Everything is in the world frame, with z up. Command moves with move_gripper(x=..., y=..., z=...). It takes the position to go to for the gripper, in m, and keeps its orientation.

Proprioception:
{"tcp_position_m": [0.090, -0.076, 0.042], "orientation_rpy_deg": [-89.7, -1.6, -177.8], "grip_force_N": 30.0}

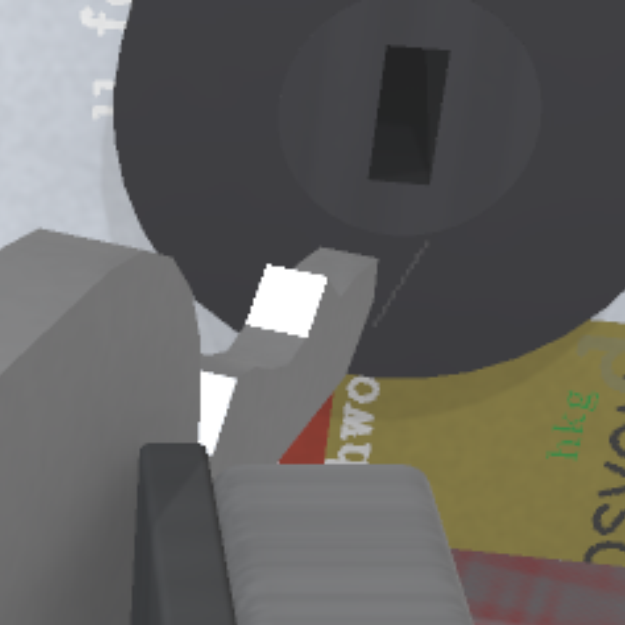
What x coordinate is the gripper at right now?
0.090 m
